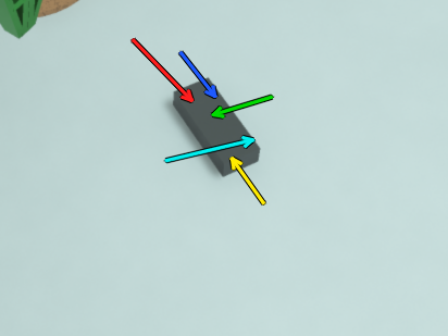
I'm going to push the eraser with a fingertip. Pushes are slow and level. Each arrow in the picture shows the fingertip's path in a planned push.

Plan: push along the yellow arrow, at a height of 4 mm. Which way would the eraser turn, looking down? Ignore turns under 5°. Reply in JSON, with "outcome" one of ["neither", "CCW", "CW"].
{"outcome": "neither"}
